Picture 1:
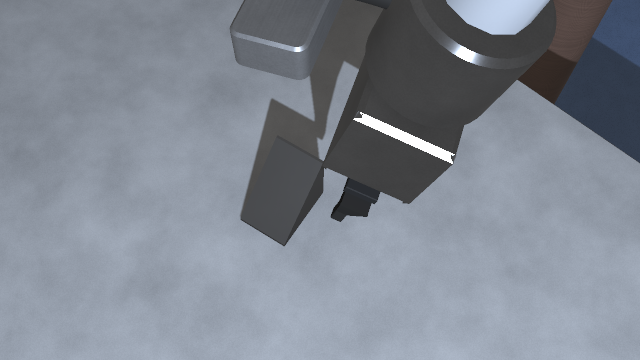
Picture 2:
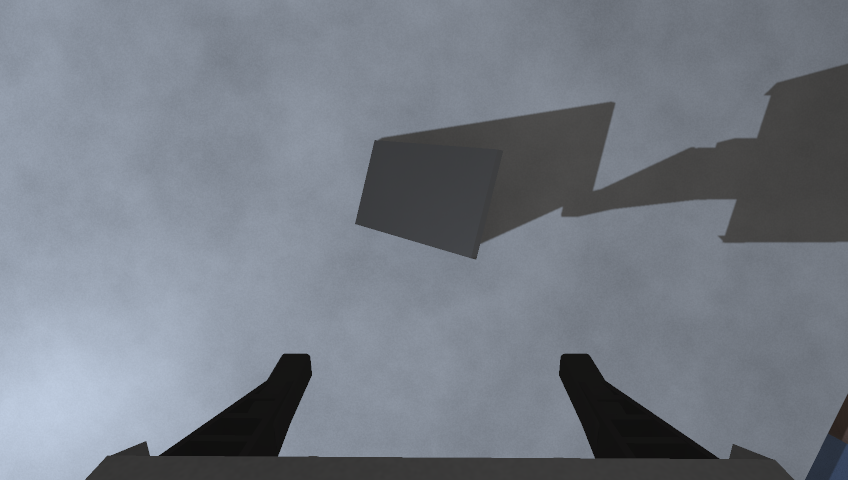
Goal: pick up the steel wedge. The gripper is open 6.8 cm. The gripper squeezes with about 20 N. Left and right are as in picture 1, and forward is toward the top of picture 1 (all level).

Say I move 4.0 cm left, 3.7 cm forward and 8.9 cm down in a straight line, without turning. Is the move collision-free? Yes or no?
No
